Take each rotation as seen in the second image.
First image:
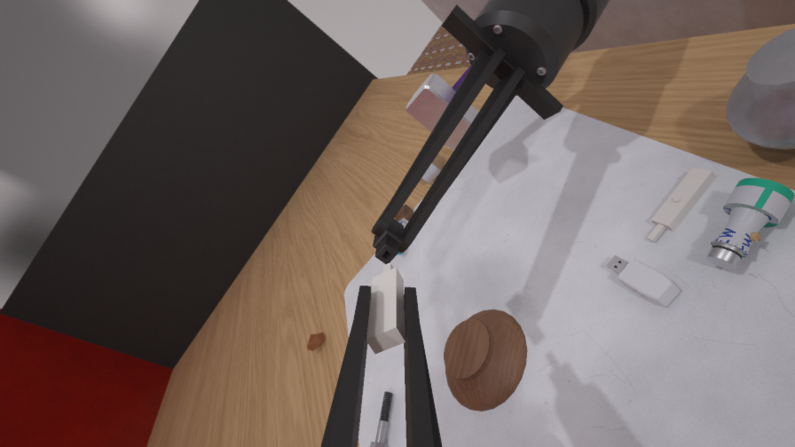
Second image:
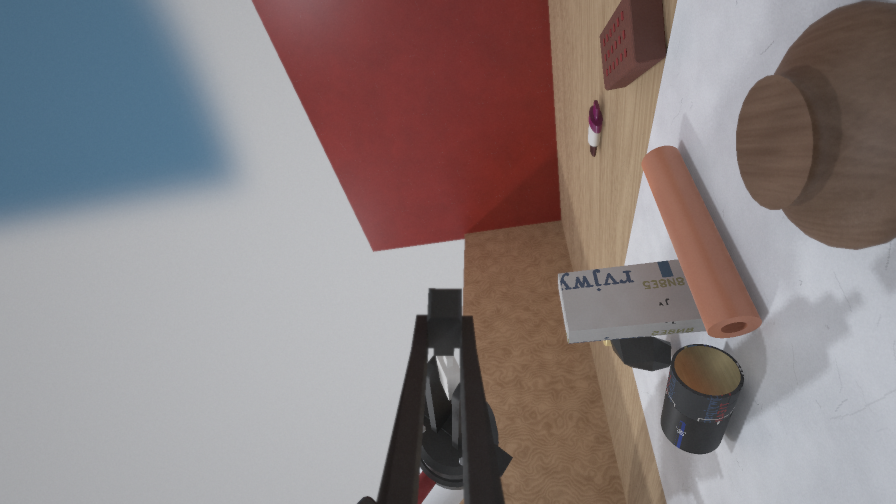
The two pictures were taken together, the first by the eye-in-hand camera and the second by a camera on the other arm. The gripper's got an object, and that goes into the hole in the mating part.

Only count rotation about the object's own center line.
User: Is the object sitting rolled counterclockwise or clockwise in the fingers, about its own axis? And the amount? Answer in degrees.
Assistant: Clockwise, 29°
